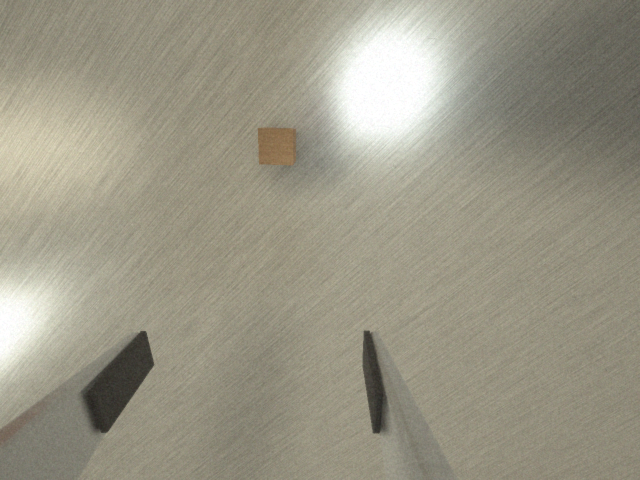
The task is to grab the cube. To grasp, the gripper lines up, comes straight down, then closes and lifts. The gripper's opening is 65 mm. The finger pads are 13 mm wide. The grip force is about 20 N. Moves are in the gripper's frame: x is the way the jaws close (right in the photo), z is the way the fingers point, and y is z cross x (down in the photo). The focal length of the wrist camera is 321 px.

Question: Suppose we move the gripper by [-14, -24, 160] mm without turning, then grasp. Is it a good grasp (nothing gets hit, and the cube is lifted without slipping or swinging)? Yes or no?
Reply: No
